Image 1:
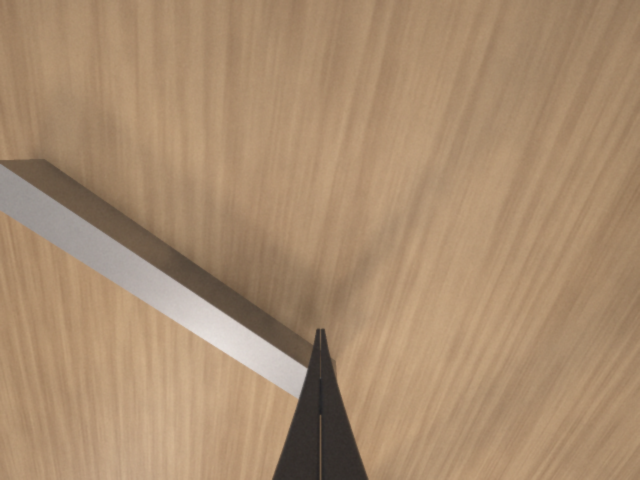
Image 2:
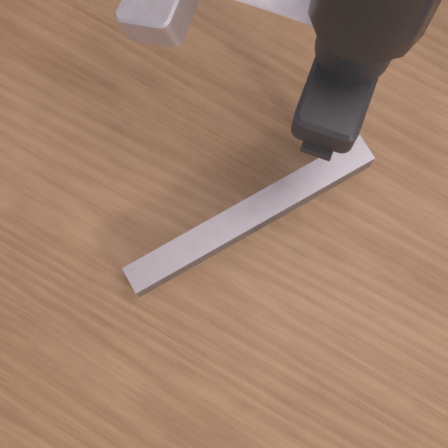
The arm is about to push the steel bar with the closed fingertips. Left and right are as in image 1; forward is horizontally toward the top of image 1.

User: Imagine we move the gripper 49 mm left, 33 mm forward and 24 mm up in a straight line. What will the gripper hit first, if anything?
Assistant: Nothing
